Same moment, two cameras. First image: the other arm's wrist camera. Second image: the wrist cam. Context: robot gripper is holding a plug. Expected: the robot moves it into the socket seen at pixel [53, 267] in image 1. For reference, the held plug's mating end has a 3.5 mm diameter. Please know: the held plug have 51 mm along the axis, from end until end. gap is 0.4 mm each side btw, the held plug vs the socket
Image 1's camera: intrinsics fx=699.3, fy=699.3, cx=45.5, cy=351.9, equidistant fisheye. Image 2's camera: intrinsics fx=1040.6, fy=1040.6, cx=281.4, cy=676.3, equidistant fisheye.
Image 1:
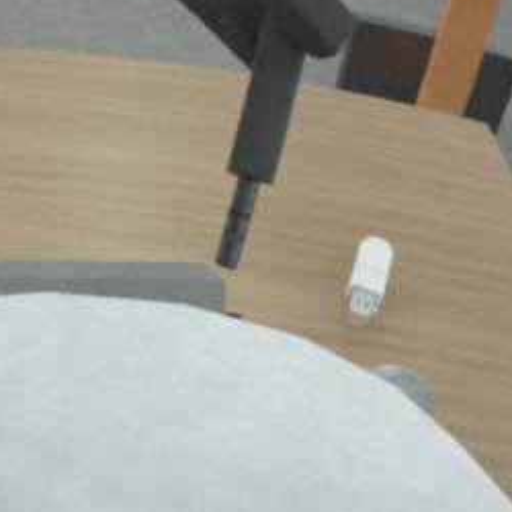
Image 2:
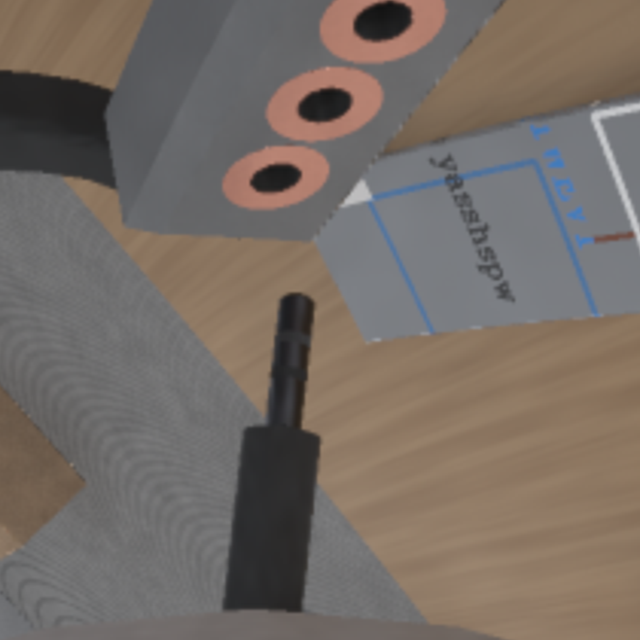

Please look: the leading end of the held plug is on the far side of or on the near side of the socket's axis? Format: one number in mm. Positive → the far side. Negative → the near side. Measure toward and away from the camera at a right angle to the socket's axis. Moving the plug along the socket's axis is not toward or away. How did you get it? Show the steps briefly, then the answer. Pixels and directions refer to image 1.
Image 1: tip at (225, 267), socket at (53, 267)
Image 2: tip at (297, 297), socket at (324, 105)
Let g be the gap along the axis, d the offset away from image 1's camera, and s the offset to the right in image 1
s ≈ 24.2 mm
In image 1 it looks 0.3 mm out along the axis: 0.99 g - 0.13 d + 0.02 s = 0.3
In image 2 it looks -7.6 mm across the axis (right is positive): 0.73 d - 0.69 s = -7.6
Solving: g = 1.5 mm, d = 12.5 mm
Answer: 12.5
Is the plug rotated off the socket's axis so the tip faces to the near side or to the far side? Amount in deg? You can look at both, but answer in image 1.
Far side, 11°
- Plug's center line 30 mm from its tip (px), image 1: (275, 77)
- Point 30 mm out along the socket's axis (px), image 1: (52, 59)
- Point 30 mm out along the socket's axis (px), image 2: (424, 468)
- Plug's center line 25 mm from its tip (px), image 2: (269, 550)
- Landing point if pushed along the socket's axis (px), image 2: (294, 284)
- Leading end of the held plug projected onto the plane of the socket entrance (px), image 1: (225, 277)
